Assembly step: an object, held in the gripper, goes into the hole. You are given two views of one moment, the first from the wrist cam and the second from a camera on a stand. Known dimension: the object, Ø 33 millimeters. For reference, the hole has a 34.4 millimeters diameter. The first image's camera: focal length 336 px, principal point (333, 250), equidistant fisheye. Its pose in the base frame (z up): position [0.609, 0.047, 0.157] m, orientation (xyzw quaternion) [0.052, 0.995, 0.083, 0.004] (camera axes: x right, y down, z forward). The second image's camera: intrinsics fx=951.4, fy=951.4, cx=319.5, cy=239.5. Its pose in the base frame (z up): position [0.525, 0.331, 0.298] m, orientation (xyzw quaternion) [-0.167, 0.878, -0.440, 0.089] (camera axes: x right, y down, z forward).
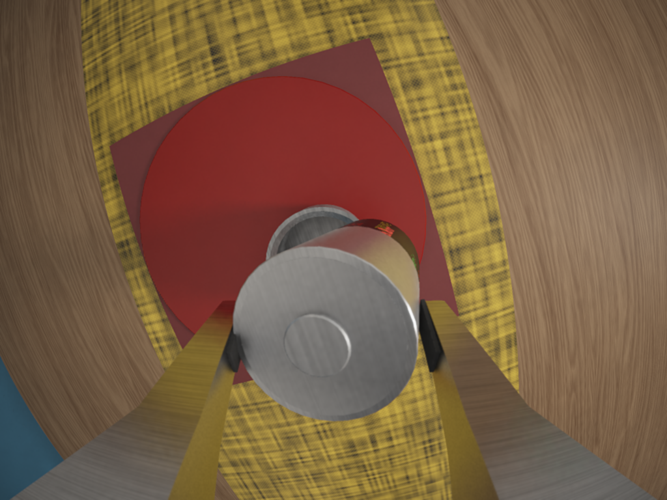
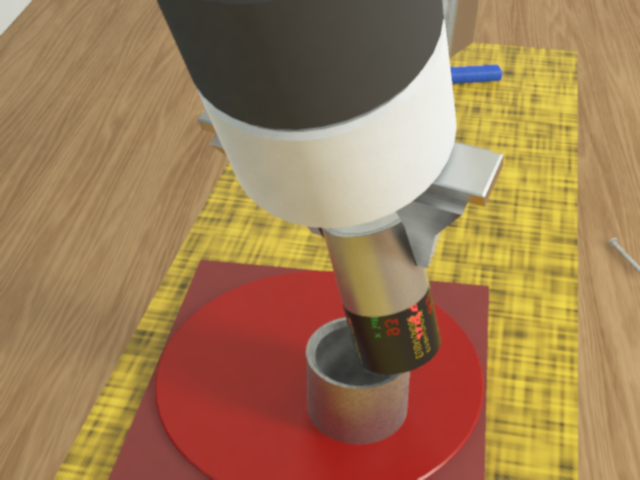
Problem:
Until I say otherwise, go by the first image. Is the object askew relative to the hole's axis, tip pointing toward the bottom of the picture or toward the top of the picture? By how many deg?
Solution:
0°
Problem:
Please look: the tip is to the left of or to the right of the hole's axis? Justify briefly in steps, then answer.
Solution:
Tip at (370, 267), hole at (322, 264)
Gap along the axis ≈ 8.5 mm
Pushed straight in, it lands at (368, 262)
Its miss has a component of 45.9 px to the right
Scale that way ≈ 2.77 px/mm
Offset = 45.9 / 2.77 = 16.6 mm
Final answer: Right
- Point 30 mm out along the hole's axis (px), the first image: (318, 286)
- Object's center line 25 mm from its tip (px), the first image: (357, 287)
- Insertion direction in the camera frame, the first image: [0.00, -0.16, 0.99]
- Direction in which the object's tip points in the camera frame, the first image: [0.25, -0.16, 0.96]
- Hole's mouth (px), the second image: (358, 351)
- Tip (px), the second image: (398, 347)
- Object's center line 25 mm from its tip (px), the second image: (385, 294)
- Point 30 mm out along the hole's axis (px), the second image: (359, 292)
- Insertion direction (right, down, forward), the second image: [0.01, 0.80, 0.60]
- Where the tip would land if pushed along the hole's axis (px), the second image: (397, 363)
